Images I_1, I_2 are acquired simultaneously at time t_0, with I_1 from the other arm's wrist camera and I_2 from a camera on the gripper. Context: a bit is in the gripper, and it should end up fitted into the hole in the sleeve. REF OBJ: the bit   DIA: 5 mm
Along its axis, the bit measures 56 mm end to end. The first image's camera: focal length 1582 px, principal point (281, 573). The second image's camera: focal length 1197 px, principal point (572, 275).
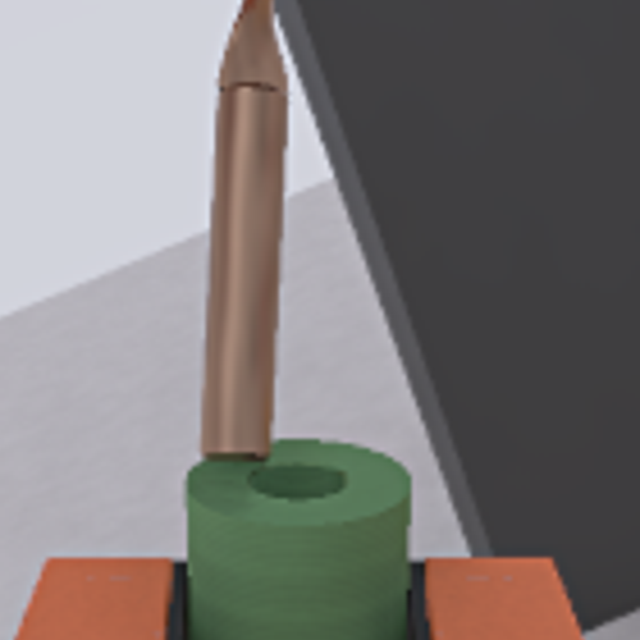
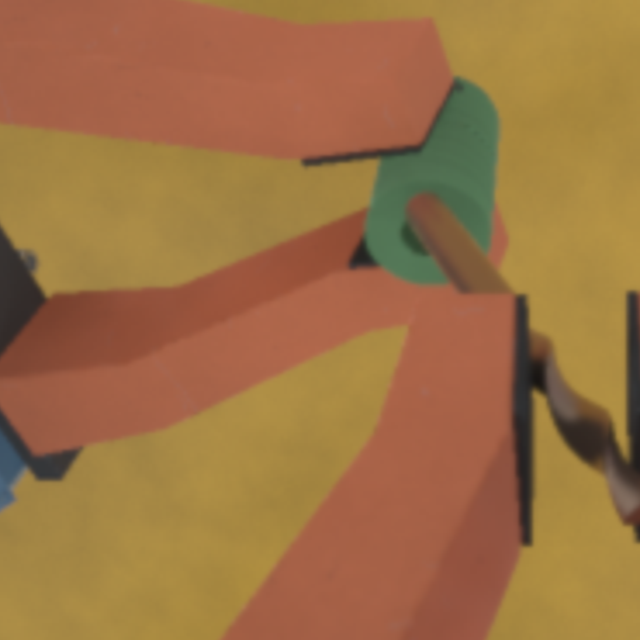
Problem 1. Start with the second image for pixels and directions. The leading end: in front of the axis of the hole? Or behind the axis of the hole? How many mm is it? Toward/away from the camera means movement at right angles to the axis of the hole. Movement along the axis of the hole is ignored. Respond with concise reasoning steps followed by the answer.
The second image: leading end at (423, 208), hole at (428, 235)
The first image: leading end at (234, 461), hole at (298, 479)
Let g be the gap along the axis, d the offset away from the second image's camera, and s the offset to the right in the second image
s ≈ -1.1 mm
In the second image it looks -3.0 mm out along the axis: 0.57 g + 0.82 d + 0.01 s = -3.0
In the first image it looks 1.2 mm out along the axis: 0.92 g - 0.16 d + 0.34 s = 1.2
Solving: g = 1.0 mm, d = -4.3 mm
So: In front, 4.3 mm
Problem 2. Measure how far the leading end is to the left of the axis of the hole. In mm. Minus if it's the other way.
1.1
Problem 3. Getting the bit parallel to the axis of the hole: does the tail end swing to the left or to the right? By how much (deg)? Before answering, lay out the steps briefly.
Leading end at (423, 208)
50 mm back along its center line: (614, 463)
If it were straight, that would be at (371, 527)
The difference has a component of 230.1 px to the right
At about 11.54 px/mm, that's 230.1 / 11.54 = 19.9 mm
Its tail end leans asin(19.9 / 50) = 23° that way, so its leading end points to the left
So: Left, 23°
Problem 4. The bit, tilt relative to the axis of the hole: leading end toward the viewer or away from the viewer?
Away
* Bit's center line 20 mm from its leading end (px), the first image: (249, 169)
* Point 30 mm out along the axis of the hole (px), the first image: (298, 17)
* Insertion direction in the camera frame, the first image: [0.00, 0.90, 0.44]
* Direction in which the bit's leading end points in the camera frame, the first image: [-0.05, 1.00, 0.02]
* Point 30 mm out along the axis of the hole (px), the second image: (403, 400)
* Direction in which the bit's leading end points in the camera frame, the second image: [-0.43, -0.49, 0.76]
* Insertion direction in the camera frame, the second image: [-0.01, -0.59, 0.81]
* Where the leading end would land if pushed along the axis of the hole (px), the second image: (423, 204)
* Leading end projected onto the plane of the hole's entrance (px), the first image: (235, 474)
